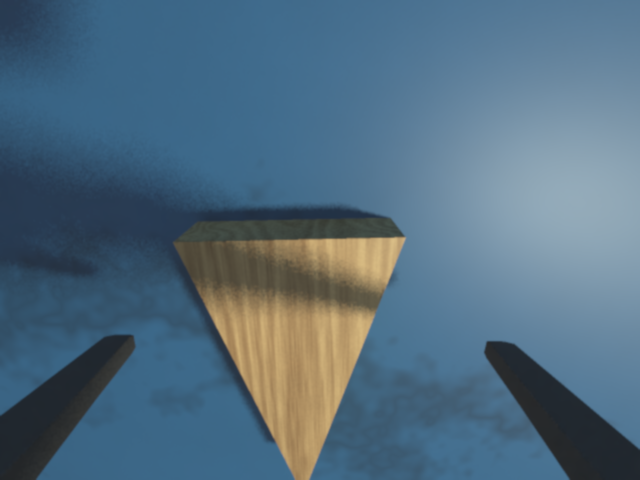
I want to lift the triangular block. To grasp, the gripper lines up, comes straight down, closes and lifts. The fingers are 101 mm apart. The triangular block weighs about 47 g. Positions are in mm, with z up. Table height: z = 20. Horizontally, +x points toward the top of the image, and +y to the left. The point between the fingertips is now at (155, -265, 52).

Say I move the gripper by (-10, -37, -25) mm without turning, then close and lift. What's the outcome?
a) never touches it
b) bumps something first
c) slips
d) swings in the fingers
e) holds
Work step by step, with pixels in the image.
Open fingertips: (276, 321) and (546, 326)
Their height above the table: 7 mm
Way in: a finger hits the triangular block at (270, 339).
Answer: b

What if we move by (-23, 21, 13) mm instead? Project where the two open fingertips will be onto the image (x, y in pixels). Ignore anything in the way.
(48, 443) and (416, 447)

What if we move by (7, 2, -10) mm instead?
(140, 300) and (467, 306)
